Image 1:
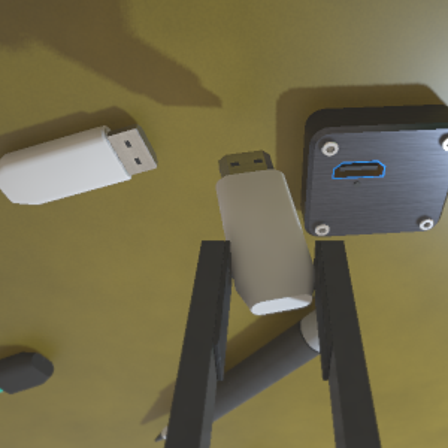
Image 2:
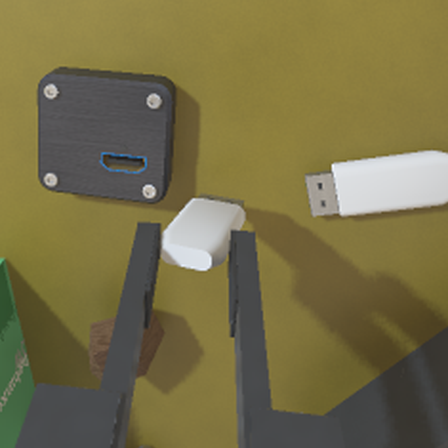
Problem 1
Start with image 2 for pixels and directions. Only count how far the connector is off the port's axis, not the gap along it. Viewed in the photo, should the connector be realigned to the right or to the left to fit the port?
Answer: Left
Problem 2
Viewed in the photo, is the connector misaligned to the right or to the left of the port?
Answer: Right
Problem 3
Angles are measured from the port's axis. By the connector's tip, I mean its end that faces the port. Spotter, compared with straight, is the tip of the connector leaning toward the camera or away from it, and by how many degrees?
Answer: Away from the camera, 5°
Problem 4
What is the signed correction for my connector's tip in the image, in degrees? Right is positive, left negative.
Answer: -10°
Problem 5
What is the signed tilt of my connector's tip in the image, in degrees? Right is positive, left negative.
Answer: 10°
